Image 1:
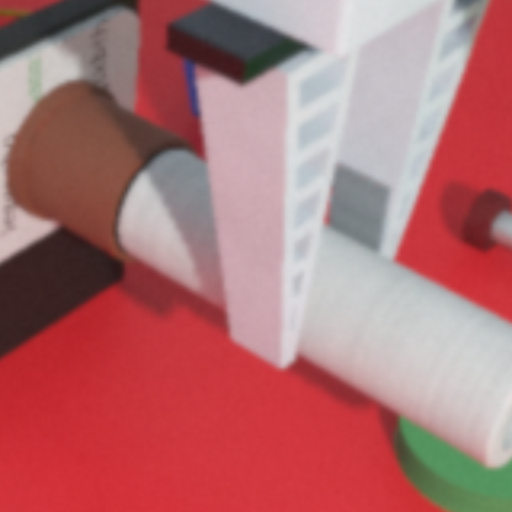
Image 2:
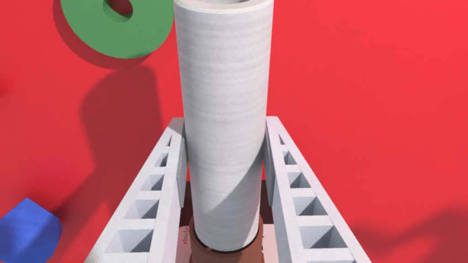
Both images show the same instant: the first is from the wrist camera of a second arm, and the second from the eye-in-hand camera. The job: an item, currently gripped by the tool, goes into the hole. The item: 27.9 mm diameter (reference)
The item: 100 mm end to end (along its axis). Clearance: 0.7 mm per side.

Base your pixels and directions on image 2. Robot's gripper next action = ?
It's lined up and straight, so push it straight in.
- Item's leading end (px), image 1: (158, 202)
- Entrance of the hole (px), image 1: (155, 200)
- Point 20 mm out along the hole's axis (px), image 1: (219, 236)
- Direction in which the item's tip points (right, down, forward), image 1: [-0.74, -0.42, 0.53]
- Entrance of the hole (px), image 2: (226, 225)
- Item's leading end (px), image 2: (226, 223)
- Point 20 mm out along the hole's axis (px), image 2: (225, 194)
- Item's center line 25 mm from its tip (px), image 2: (226, 183)
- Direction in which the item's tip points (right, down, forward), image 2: [0.00, 0.79, 0.61]
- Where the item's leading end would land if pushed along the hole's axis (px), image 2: (226, 225)
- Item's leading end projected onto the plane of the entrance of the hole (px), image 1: (154, 200)
